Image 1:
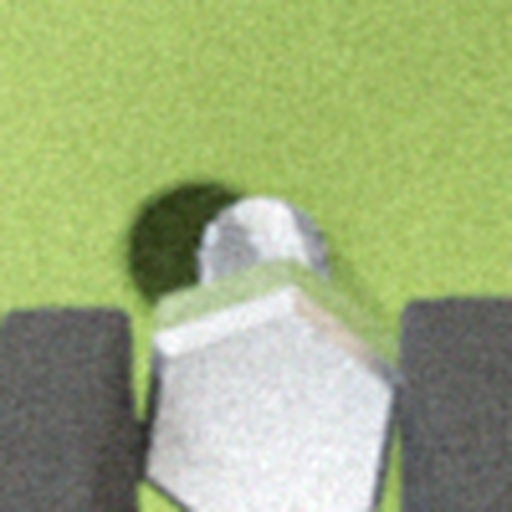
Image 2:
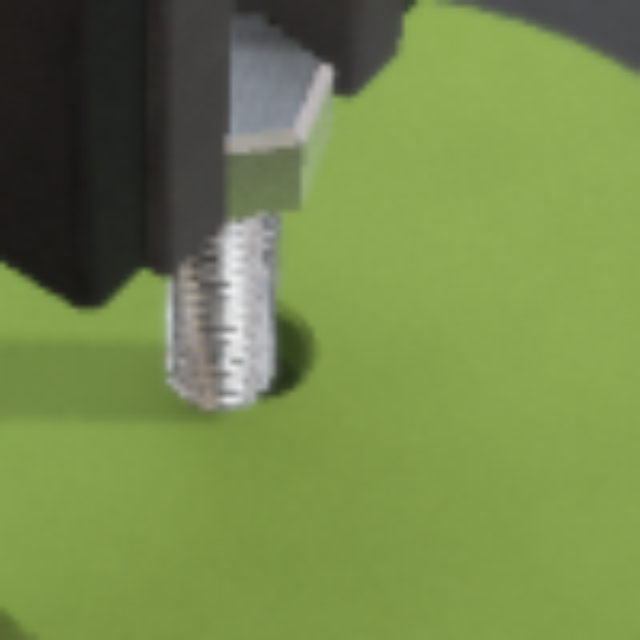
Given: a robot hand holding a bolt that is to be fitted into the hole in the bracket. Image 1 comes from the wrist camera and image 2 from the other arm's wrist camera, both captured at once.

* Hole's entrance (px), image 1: (200, 259)
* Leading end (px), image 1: (264, 258)
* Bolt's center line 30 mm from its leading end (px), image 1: (268, 422)
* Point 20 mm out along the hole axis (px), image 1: (193, 362)
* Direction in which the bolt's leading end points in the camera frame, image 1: [0.01, -0.32, 0.95]
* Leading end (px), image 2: (220, 372)
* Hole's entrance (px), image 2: (248, 348)
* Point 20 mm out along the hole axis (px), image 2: (253, 170)
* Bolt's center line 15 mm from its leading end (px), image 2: (223, 242)
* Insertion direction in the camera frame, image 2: [-0.04, 0.64, 0.77]
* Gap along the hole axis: 1 mm
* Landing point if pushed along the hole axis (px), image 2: (220, 382)
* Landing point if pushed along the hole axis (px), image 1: (264, 253)
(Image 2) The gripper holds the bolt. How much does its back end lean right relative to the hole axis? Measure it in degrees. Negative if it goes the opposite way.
+1
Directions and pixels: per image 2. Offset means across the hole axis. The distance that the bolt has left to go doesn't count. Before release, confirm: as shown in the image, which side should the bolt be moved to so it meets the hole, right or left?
Right
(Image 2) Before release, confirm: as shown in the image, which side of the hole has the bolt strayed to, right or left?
Left
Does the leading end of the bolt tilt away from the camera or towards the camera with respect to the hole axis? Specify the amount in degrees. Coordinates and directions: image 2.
0°
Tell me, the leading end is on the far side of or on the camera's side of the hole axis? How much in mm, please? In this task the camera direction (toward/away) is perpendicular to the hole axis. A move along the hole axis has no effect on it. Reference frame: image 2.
Camera's side, 3 mm
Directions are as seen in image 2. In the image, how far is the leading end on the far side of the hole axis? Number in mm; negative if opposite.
-3
